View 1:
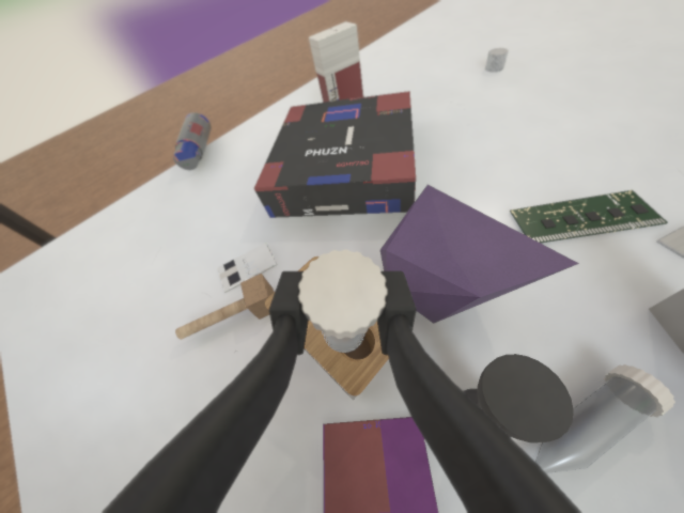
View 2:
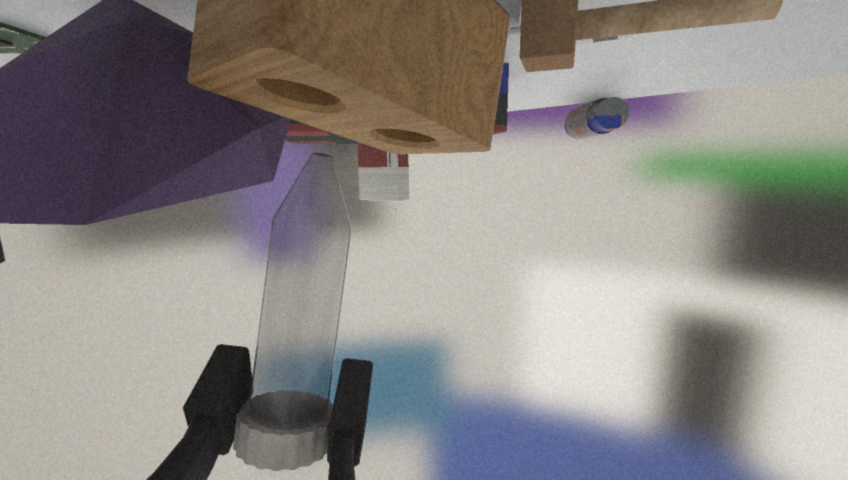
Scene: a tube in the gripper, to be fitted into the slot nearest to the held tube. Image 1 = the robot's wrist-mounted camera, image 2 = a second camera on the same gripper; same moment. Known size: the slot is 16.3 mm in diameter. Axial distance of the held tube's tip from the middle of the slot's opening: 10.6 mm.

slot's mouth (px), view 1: (357, 340)
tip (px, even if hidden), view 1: (344, 337)
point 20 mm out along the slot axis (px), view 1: (359, 331)
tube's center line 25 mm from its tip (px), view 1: (343, 323)
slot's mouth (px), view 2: (298, 97)
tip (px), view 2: (322, 154)
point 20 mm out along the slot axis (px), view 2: (285, 196)
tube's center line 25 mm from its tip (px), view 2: (306, 276)
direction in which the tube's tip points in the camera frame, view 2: [0.14, -0.99, -0.03]
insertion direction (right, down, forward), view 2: [0.14, -0.99, -0.03]
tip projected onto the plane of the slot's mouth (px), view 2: (329, 102)
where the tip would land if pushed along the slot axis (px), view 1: (344, 341)
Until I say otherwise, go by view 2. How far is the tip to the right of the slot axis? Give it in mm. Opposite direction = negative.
5.9
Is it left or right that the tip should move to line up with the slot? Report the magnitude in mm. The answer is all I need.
5.9 mm left
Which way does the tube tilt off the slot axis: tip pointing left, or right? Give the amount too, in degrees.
0 deg
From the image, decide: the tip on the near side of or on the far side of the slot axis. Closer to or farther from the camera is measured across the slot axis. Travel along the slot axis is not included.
near side
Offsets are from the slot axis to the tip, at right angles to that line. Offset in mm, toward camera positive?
1.9 mm
